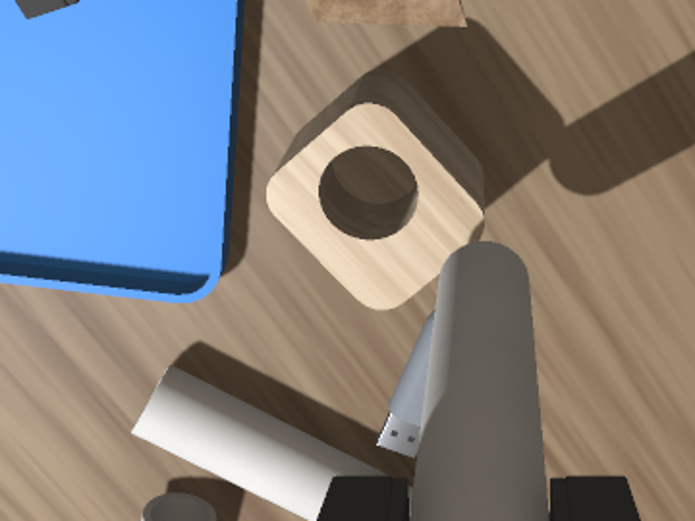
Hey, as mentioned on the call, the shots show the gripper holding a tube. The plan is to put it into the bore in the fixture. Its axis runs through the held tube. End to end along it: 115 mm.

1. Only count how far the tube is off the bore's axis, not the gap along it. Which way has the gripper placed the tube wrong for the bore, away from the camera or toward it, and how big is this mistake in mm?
Away from the camera, 15 mm.

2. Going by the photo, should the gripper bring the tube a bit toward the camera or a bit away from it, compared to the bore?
A bit toward the camera, 15 mm.

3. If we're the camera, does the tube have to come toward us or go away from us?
toward us

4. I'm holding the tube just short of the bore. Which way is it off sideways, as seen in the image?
Right.

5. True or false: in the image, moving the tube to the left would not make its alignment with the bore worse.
True
